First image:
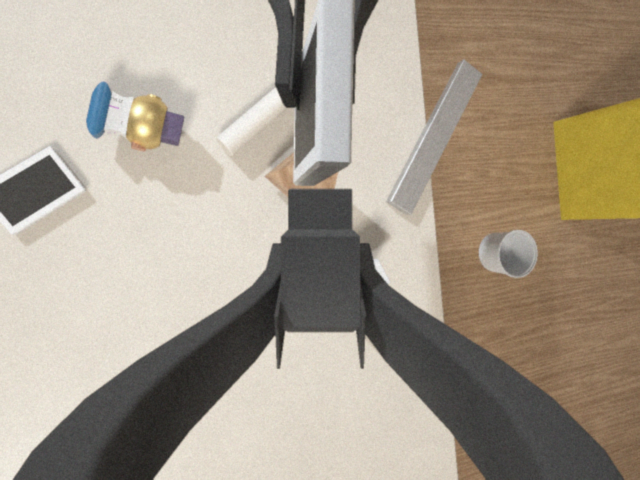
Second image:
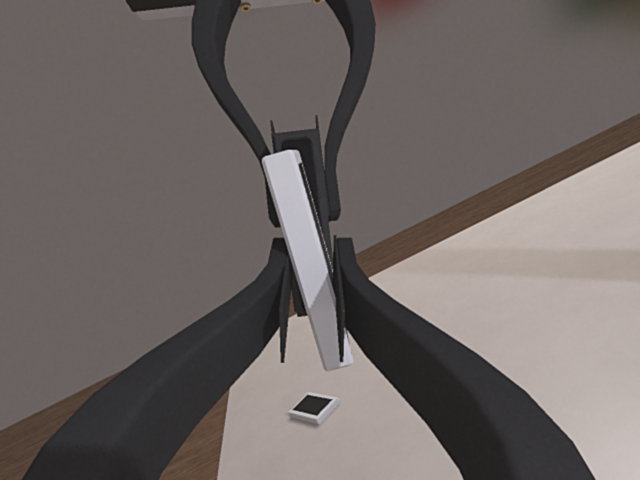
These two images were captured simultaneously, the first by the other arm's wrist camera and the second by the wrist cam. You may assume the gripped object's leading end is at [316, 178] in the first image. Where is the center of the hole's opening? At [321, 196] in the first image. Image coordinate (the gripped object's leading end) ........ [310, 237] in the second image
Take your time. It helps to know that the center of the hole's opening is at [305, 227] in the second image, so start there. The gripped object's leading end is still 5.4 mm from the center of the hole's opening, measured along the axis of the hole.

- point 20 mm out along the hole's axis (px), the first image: [320, 126]
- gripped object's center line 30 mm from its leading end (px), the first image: [318, 74]
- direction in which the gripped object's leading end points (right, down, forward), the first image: [-0.02, 1.00, 0.02]
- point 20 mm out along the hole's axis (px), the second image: [305, 237]
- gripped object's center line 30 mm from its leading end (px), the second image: [309, 257]
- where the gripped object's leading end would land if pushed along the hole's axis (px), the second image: [310, 234]
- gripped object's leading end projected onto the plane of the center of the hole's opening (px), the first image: [316, 196]
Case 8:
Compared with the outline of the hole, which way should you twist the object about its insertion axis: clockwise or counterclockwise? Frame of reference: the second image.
Twist it clockwise.
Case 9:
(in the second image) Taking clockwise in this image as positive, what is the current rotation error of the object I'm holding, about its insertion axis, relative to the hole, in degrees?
-9°
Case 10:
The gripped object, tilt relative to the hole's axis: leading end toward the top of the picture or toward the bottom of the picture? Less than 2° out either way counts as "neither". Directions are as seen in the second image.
neither
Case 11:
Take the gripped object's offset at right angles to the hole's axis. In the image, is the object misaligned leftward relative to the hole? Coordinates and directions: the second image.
No
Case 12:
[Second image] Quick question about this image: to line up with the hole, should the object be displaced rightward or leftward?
It should be displaced leftward.
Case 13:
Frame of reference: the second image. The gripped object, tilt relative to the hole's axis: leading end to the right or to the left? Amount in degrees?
right, 1°
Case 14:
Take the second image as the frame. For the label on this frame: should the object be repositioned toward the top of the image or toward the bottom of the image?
Top
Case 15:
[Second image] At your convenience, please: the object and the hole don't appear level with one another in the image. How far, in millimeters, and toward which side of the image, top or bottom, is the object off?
Toward the bottom, 2.5 mm
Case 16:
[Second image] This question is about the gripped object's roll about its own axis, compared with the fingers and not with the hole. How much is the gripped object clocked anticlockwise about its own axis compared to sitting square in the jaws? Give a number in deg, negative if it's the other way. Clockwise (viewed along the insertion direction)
16
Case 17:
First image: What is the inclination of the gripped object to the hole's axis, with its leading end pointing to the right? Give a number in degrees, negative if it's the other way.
-1
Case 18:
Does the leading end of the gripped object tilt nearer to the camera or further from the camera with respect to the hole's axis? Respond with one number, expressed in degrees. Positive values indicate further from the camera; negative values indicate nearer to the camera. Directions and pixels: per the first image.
0
